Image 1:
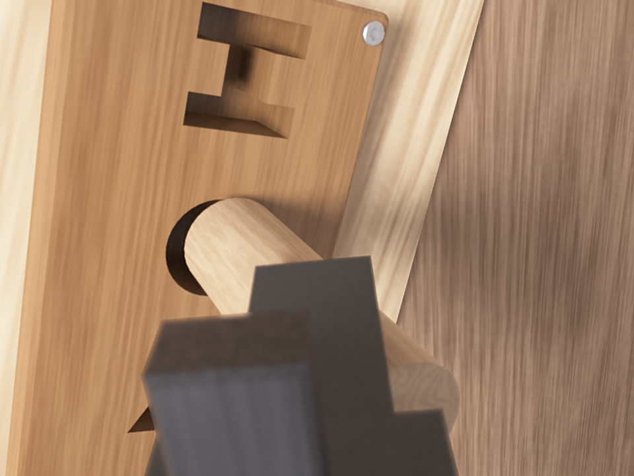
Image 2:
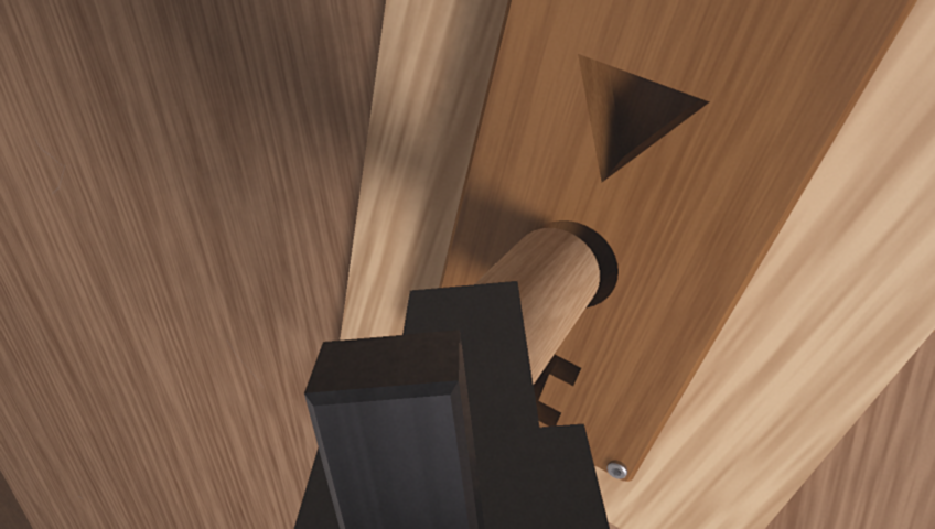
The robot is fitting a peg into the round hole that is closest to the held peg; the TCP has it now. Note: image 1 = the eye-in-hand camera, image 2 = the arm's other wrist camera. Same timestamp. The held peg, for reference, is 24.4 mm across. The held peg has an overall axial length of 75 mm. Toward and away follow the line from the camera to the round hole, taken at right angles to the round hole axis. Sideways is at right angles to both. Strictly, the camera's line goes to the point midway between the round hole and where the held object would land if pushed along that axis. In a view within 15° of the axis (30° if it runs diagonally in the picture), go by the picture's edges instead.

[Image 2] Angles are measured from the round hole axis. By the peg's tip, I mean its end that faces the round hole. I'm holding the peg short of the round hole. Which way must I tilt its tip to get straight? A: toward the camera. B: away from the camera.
A

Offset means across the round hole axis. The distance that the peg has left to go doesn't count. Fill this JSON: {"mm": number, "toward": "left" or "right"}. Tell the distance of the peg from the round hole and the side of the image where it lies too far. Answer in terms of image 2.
{"mm": 2.4, "toward": "left"}

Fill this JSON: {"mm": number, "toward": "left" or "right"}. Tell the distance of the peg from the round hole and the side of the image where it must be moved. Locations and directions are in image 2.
{"mm": 2.4, "toward": "right"}

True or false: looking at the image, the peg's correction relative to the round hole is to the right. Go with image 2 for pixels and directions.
True

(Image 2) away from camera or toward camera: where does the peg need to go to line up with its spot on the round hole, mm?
toward camera, 2.8 mm
